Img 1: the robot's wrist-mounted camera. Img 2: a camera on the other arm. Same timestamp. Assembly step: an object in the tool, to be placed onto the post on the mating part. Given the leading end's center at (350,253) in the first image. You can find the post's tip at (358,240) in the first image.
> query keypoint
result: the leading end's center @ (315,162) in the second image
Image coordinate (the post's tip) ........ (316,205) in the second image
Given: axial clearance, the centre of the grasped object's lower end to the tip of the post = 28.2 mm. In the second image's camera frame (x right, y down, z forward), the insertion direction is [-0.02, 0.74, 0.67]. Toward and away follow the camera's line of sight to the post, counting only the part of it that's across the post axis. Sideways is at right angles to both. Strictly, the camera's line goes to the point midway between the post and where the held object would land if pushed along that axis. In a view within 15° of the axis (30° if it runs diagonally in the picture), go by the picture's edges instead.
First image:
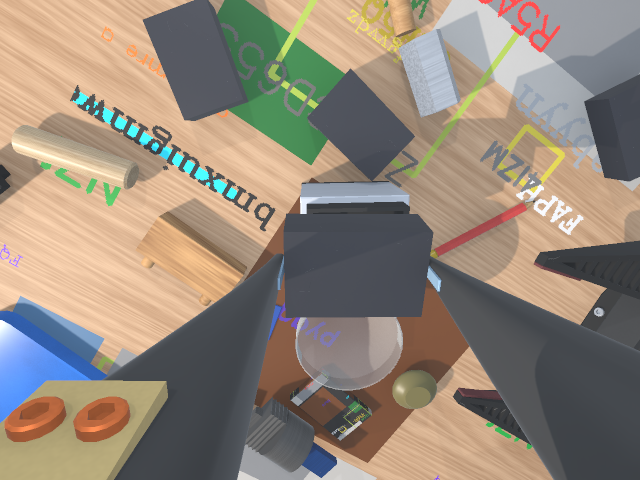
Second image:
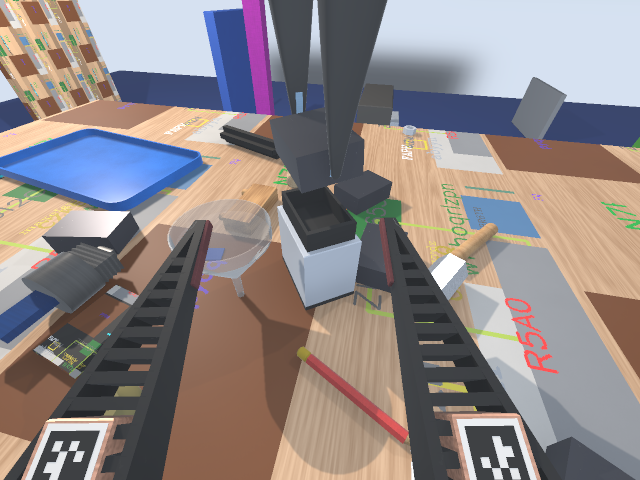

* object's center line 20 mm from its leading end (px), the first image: (355,275)
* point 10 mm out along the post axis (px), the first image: (360,245)
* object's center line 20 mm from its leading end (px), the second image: (312,131)
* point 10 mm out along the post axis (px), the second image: (316,193)
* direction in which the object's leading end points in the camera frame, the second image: [0.08, 0.71, 0.70]
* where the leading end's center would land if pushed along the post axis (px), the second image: (315,199)
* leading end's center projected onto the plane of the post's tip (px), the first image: (344,236)

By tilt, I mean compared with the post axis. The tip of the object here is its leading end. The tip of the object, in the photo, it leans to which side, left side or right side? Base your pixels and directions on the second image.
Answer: right

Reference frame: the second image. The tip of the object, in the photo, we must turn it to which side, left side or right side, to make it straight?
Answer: left

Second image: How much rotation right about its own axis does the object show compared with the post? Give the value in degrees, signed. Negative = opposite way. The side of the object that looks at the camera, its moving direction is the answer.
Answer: -1.6

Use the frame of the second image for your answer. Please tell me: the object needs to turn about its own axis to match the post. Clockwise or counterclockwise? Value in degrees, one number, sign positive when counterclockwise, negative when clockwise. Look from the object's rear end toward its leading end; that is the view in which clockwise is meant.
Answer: 1.6

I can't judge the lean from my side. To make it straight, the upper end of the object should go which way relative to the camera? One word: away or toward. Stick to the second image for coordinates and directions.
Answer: away

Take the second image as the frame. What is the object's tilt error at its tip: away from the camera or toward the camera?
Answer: The tip is off by 2.6° away from the camera.

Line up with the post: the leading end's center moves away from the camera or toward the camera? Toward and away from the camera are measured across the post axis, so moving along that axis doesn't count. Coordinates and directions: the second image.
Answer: toward

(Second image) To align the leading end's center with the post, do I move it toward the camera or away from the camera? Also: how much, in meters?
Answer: toward, 0.0072 m

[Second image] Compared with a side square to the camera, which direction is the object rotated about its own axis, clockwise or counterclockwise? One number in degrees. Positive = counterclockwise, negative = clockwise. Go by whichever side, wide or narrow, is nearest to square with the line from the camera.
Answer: 17.6
